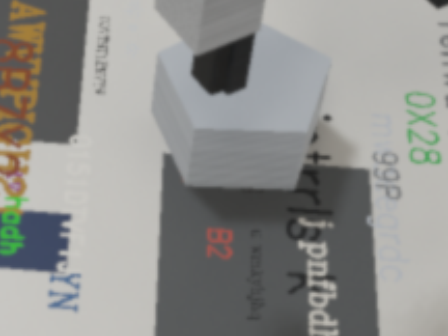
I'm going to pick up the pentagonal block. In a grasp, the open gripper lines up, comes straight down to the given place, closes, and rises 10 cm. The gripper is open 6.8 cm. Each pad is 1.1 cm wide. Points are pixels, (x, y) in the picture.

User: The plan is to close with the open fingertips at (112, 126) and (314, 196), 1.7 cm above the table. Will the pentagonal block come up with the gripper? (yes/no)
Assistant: no
